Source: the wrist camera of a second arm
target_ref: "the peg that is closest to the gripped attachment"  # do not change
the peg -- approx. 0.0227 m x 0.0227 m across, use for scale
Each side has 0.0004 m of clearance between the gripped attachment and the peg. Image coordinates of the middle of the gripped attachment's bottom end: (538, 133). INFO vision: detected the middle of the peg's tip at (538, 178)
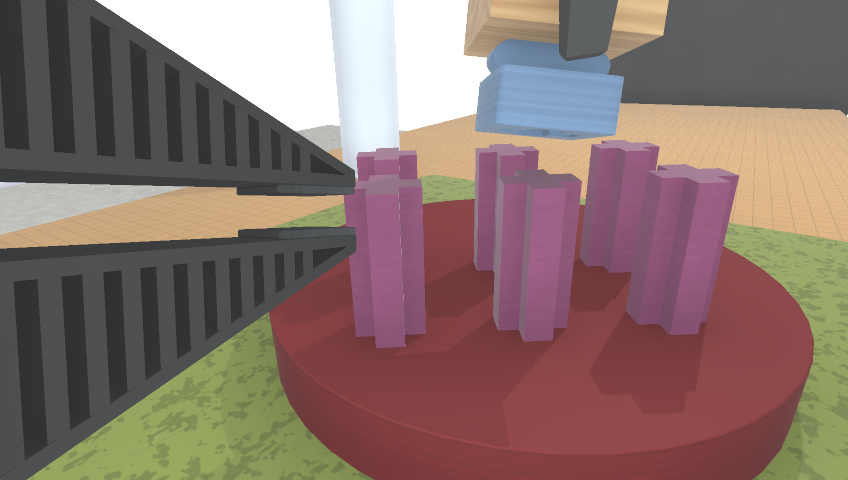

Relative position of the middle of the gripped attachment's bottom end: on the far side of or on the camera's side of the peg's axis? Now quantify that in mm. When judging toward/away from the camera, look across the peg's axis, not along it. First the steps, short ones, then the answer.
Lower end at (538, 133), peg at (538, 178)
Gap along the axis ≈ 12.5 mm
Pushed straight on, it lands at (535, 174)
Its miss has a component of 4.3 px away from the camera
Scale that way ≈ 0.81 px/mm
Offset = 4.3 / 0.81 = 5.3 mm
=> far side, 5.3 mm
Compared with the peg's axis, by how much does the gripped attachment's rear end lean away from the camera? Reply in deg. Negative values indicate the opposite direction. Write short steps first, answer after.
If it were straight, the gripped attachment would be seen about 81° from end-on
It's seen about 95° from end-on
Its rear end leans 95 - 81 = 14° away from the camera, so its lower end points towards the camera
=> 14
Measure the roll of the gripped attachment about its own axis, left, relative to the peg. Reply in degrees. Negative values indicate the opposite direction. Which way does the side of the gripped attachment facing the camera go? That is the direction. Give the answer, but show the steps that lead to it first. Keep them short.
Across its lower end, its midline runs from (483, 127) to (592, 138)
Matched to the peg, that would run from (483, 128) to (592, 138)
So it's rolled about 1° right
=> -1
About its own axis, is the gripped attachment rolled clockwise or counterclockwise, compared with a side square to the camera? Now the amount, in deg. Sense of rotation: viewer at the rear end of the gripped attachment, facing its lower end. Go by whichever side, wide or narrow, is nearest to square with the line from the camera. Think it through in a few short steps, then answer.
Across its lower end, its midline runs from (483, 127) to (592, 138)
Square to the camera, that would run from (482, 129) to (597, 137)
So it's rolled about 17° counterclockwise
=> counterclockwise, 17 degrees
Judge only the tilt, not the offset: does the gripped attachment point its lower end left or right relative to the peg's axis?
left
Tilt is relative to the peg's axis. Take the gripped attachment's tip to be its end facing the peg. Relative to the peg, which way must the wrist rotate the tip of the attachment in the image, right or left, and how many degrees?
Right, 3 degrees
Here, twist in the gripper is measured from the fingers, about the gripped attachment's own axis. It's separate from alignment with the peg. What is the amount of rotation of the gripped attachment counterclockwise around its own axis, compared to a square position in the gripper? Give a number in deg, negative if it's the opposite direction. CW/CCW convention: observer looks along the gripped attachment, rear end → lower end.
-5
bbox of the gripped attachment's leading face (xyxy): [473, 123, 618, 140]
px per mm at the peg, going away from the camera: 0.8
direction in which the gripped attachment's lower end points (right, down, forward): [-0.08, 0.98, 0.16]
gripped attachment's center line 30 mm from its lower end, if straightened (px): (545, 23)
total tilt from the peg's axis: 14 degrees
